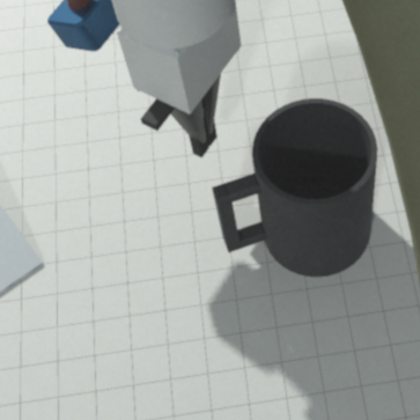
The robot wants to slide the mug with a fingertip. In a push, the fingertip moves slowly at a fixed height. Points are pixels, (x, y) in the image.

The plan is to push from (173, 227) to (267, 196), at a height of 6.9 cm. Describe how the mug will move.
It slides along with almost no turn.
